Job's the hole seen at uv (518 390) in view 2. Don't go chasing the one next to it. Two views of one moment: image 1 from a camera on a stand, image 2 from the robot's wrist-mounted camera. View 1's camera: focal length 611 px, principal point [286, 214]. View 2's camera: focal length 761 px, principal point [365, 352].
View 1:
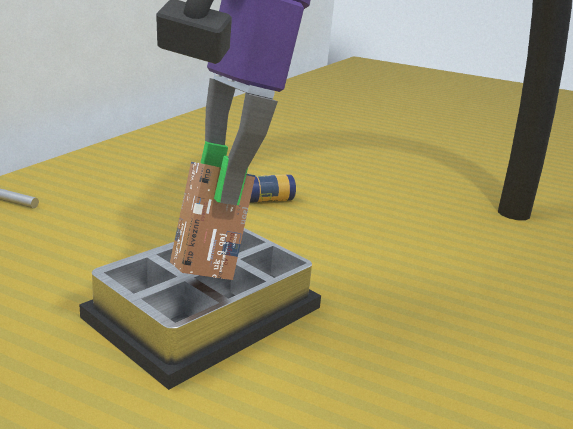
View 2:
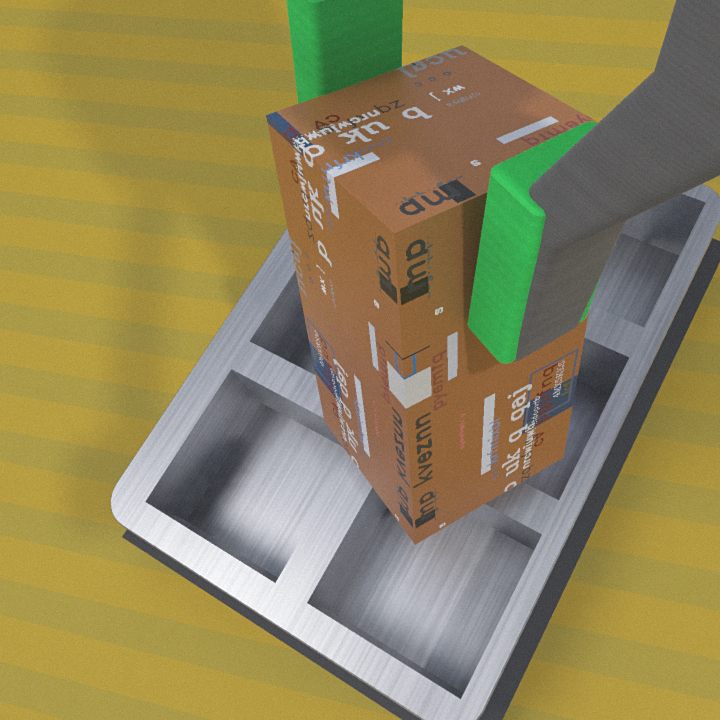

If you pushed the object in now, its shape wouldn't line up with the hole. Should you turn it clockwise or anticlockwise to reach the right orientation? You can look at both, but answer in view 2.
Turn it anticlockwise.

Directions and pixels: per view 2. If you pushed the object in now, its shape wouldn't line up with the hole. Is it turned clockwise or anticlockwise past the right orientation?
It's turned clockwise past it.

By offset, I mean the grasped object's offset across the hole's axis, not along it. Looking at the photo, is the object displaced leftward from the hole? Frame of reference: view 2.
Yes

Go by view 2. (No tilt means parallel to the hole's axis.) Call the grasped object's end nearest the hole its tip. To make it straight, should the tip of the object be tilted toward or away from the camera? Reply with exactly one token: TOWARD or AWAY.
AWAY

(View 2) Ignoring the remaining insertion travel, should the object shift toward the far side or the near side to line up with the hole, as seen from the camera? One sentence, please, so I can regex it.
It should shift toward the far side.

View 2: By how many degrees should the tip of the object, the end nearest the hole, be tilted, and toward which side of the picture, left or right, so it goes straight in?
2° to the right

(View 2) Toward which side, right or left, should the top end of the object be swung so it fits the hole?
left

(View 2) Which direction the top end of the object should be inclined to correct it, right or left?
It should be inclined to the left.
